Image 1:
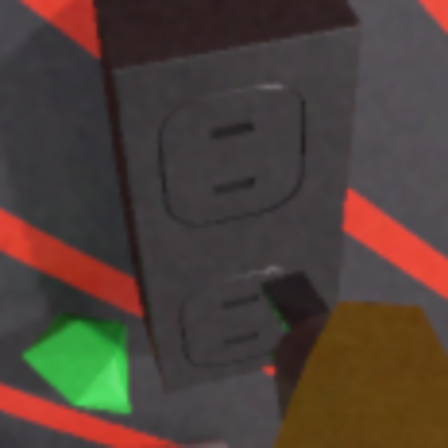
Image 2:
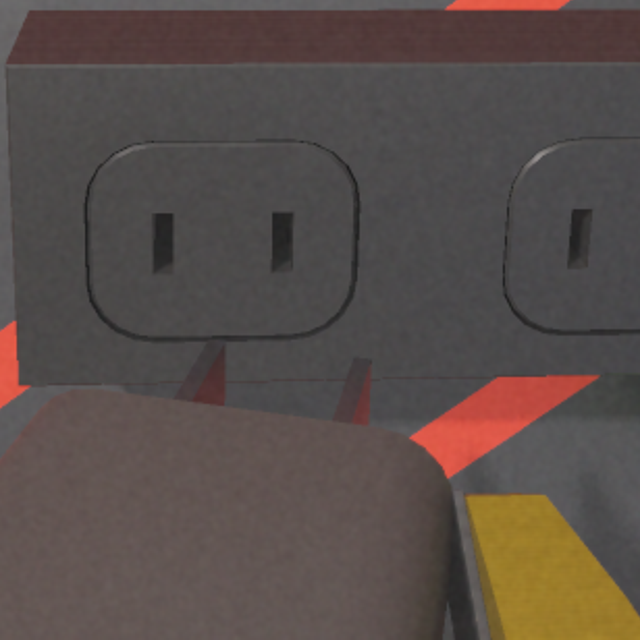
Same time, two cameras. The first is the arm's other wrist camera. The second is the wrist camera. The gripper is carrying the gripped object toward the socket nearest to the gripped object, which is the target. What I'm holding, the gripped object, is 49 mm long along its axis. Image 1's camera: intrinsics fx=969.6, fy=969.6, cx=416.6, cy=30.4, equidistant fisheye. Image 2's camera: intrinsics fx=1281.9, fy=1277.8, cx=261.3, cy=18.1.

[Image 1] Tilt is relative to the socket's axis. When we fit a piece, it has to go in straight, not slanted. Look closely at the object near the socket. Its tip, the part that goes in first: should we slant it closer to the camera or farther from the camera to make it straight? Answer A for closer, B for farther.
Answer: A

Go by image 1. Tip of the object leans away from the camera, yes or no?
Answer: Yes

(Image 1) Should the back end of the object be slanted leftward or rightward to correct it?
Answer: It should be slanted leftward.

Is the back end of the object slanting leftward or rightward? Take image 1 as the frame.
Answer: It slants rightward.

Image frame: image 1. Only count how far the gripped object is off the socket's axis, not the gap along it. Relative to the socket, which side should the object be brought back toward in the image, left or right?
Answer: Right

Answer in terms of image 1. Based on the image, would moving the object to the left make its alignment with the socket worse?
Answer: Yes

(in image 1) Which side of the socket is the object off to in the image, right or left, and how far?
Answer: Left, 1 mm

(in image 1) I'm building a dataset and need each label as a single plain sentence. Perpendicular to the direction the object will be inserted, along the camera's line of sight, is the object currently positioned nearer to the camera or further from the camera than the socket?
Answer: It is positioned further from the camera.
